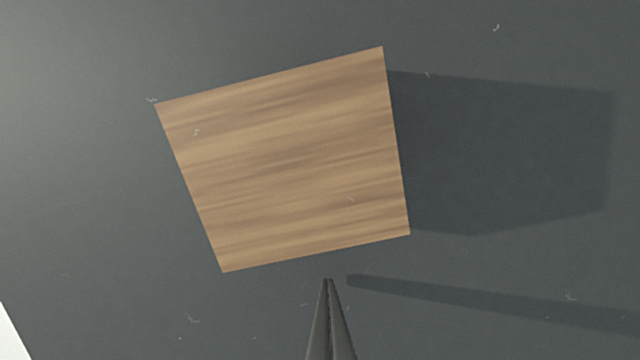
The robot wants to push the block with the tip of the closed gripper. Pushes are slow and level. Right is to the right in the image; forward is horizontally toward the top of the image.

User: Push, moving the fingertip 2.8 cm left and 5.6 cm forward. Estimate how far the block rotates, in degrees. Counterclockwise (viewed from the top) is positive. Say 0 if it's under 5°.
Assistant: -17

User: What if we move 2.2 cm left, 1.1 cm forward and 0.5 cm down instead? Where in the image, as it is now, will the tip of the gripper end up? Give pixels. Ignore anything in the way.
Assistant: (288, 261)
